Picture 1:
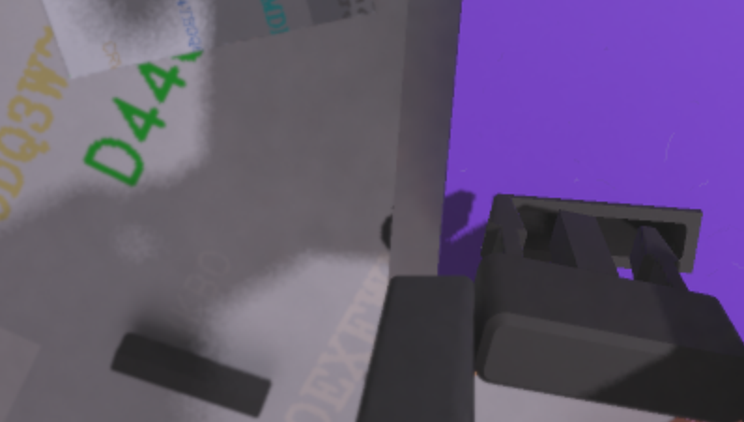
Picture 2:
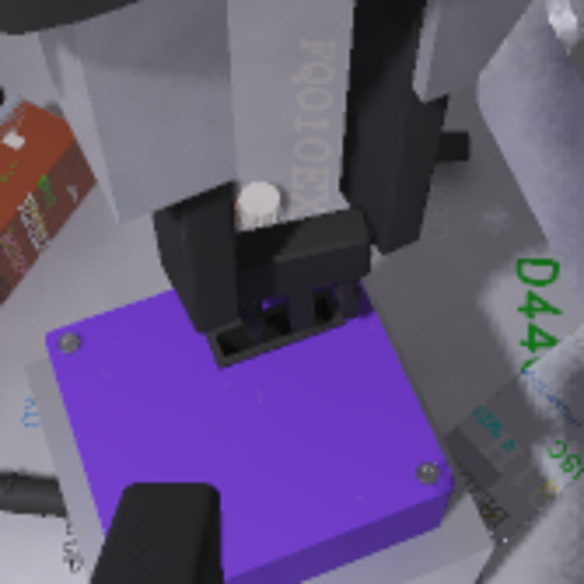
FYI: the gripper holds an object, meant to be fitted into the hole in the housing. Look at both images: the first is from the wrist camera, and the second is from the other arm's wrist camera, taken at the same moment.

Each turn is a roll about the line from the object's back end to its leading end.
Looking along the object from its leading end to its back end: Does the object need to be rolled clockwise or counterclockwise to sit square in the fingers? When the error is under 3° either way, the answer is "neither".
clockwise
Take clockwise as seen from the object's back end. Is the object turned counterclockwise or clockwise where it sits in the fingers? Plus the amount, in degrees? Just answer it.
clockwise, 14°
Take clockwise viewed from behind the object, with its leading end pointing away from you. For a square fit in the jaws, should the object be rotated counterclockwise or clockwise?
counterclockwise
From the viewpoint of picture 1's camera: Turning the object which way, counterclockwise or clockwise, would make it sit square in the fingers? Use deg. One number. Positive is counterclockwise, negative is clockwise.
+14
